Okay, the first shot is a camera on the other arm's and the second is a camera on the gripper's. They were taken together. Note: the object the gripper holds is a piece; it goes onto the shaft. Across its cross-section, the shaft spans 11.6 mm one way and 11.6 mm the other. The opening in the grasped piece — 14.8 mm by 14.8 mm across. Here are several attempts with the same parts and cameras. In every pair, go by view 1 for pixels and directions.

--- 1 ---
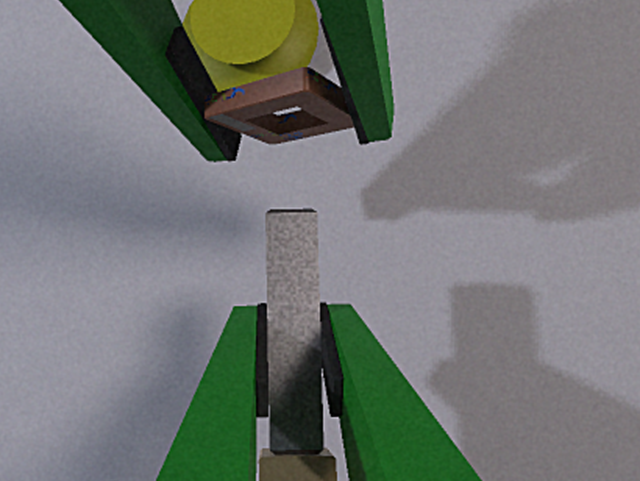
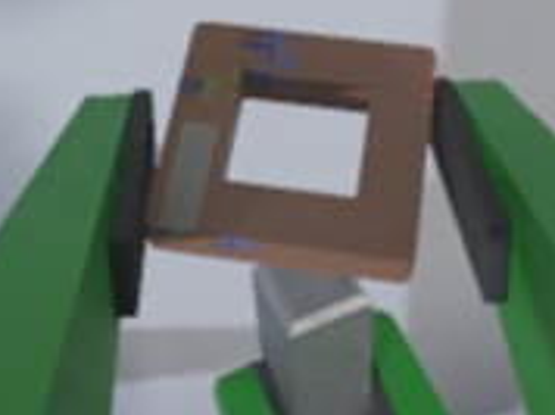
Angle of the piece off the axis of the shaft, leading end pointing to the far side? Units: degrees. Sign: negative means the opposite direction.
6

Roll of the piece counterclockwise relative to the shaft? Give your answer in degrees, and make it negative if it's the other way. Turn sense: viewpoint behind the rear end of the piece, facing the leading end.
-34

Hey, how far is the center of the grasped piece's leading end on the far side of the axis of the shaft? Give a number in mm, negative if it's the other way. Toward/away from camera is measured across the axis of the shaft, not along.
1

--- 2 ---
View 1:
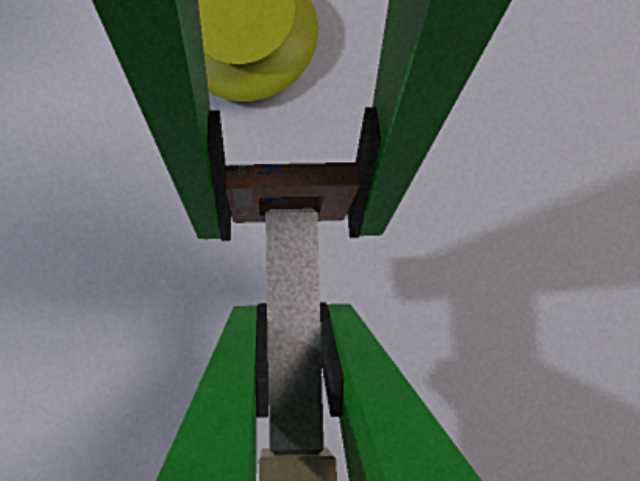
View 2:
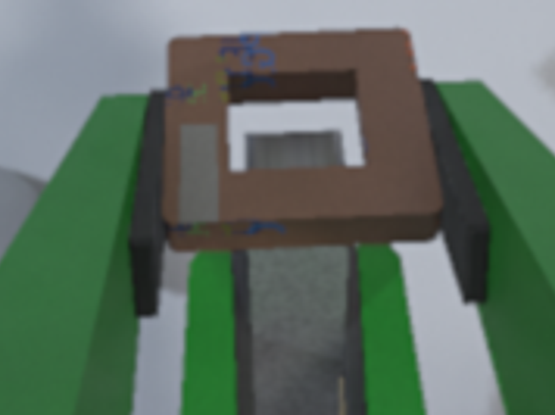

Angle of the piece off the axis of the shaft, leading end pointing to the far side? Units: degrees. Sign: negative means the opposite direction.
0

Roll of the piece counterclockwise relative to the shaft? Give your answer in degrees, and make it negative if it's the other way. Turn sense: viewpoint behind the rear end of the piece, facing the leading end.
0

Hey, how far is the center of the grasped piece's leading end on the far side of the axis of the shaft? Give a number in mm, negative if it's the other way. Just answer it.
0

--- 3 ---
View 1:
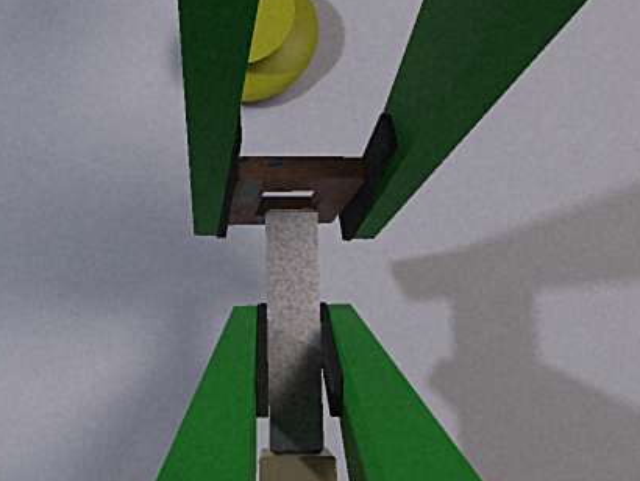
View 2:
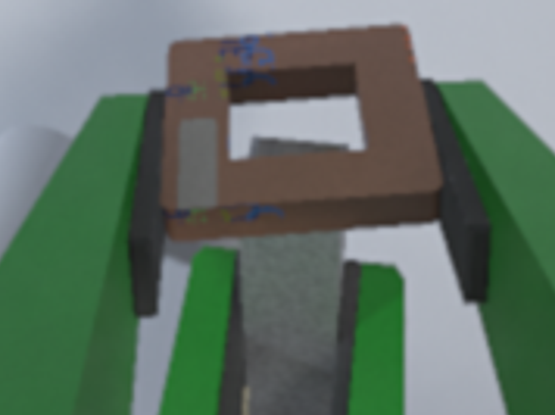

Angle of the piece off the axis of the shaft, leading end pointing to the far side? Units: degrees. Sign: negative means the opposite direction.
-5

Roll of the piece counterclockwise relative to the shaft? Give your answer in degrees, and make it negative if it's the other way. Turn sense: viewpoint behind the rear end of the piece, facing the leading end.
10

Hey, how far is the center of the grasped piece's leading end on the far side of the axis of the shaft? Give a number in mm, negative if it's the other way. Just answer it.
1
